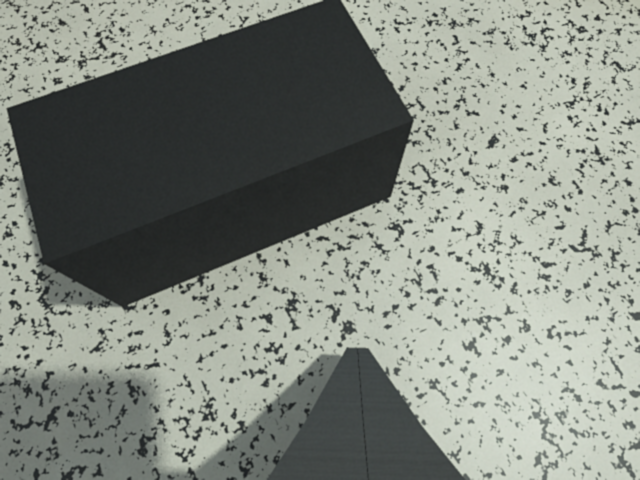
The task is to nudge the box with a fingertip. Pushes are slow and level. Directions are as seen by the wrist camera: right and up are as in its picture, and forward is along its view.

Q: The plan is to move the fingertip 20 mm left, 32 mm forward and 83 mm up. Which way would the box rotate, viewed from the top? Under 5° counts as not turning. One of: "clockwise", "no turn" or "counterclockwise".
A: counterclockwise

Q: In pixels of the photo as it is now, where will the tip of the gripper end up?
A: (300, 129)

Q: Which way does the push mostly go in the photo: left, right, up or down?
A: up

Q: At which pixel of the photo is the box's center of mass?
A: (225, 158)

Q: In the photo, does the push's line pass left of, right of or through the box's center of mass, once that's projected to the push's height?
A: Right of it

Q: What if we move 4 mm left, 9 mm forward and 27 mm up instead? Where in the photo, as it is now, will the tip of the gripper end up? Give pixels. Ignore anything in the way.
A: (343, 276)

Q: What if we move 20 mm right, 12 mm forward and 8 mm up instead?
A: (411, 327)

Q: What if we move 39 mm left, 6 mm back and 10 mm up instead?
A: (232, 332)

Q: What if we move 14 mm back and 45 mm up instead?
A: (360, 219)
